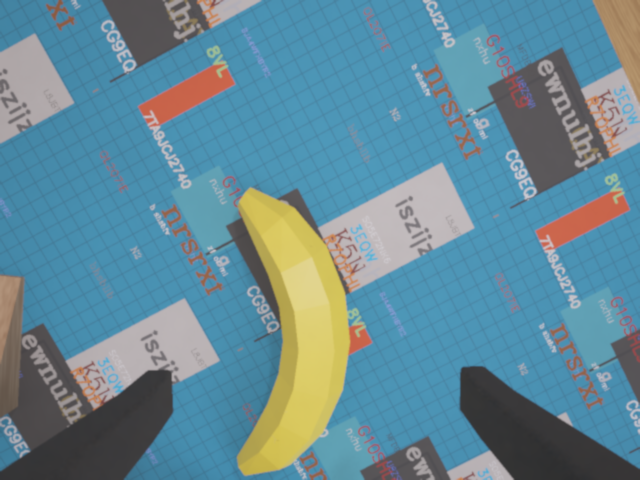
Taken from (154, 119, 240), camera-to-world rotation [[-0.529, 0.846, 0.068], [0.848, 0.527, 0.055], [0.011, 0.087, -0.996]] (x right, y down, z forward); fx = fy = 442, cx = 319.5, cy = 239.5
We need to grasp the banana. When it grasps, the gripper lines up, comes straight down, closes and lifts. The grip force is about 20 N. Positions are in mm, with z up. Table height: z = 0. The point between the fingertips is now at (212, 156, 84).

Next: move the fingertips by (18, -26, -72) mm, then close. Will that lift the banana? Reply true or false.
true
